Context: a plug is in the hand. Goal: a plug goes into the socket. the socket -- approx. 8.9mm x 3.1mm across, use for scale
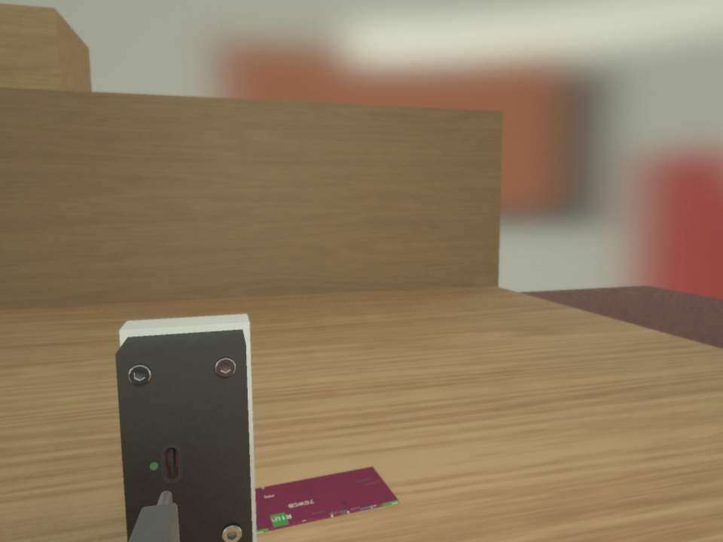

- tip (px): (167,507)
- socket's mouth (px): (171,463)
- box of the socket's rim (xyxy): [164, 447, 178, 479]
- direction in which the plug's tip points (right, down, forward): [-0.19, -0.11, 0.97]
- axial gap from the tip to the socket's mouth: 0.021 m
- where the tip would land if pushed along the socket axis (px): (174,464)
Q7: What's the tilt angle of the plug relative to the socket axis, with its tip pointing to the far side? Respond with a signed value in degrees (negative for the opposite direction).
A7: -1
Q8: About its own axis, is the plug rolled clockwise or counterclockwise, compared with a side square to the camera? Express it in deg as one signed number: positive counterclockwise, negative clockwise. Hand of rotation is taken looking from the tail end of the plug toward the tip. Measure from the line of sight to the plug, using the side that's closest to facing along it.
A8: 20
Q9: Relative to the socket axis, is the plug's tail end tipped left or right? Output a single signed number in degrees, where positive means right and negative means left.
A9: -5
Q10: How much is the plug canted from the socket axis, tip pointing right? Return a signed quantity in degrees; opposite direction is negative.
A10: 5
